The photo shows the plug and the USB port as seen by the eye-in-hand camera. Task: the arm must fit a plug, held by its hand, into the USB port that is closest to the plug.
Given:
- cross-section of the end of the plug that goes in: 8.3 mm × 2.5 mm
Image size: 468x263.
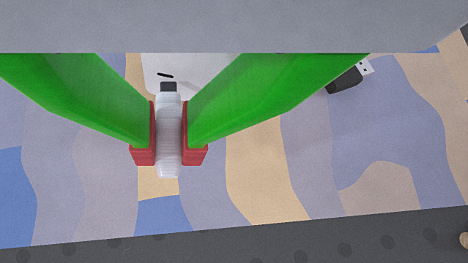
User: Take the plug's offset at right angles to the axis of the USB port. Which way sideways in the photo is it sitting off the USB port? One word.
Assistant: right
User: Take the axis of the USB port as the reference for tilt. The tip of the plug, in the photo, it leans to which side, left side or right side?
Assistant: left
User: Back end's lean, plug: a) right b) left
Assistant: a
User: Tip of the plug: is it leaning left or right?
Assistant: Left.
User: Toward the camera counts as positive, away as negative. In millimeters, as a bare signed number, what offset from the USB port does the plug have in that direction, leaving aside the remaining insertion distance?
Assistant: 2
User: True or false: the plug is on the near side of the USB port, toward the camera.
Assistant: True
